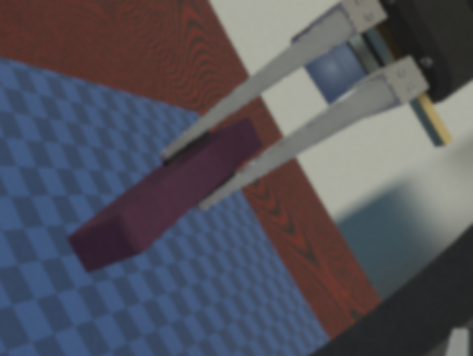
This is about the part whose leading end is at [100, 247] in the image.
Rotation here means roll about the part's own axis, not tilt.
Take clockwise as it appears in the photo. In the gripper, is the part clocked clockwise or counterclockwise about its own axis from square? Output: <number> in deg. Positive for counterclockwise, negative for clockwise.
-9
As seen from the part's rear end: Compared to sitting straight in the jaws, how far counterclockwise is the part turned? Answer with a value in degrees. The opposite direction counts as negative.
9
